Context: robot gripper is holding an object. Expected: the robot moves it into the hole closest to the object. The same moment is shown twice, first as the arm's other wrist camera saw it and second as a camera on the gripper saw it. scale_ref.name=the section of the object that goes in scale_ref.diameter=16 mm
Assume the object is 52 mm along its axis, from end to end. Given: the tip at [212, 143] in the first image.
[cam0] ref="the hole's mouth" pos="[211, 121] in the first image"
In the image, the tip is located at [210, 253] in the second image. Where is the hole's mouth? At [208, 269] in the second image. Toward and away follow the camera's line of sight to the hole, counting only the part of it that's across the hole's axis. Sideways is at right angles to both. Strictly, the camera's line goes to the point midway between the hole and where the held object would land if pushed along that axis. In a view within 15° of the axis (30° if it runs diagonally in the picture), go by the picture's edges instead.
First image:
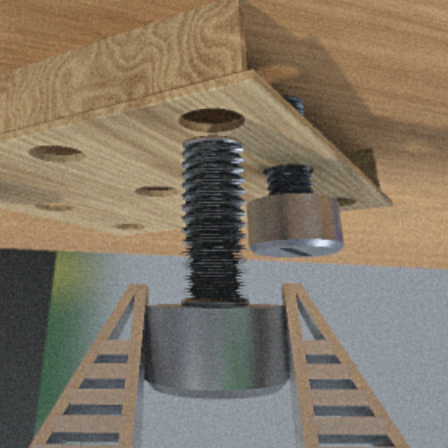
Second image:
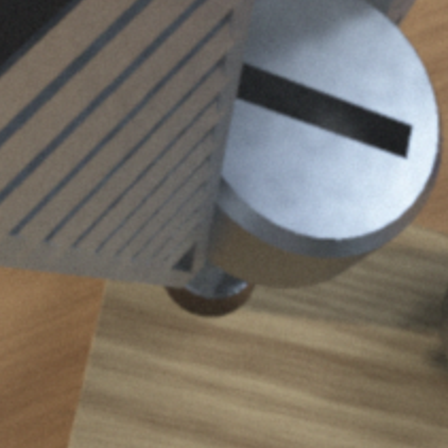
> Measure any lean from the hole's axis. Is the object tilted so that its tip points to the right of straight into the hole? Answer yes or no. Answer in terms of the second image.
no
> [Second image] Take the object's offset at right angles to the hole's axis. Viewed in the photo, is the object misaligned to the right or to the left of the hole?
Left
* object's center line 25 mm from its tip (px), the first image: [214, 248]
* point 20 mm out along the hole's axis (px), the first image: [213, 198]
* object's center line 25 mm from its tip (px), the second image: [251, 200]
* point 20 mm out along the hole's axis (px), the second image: [230, 226]
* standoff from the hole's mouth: 6.4 mm
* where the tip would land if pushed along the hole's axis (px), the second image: [204, 266]
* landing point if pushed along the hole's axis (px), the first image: [211, 119]
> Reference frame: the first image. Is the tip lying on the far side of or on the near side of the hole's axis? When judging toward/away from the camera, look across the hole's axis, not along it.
near side
